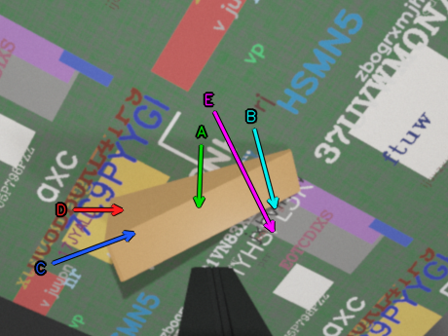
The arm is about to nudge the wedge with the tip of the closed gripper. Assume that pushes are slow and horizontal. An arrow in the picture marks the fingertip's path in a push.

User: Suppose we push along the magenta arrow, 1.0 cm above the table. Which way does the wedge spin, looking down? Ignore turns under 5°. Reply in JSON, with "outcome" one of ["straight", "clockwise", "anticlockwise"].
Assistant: {"outcome": "clockwise"}
